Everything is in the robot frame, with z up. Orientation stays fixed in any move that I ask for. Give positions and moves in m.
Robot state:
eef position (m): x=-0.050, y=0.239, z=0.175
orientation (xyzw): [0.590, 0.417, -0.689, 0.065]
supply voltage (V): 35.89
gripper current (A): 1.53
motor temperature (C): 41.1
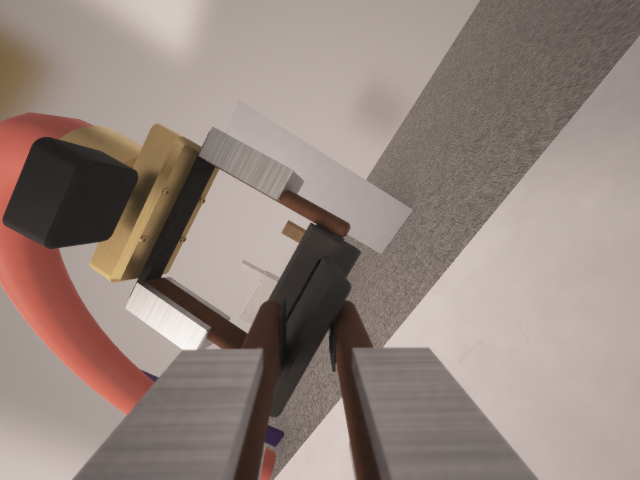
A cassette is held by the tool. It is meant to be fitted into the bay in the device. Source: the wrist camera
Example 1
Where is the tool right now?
x=-0.050, y=0.239, z=0.175
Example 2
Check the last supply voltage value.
35.89 V
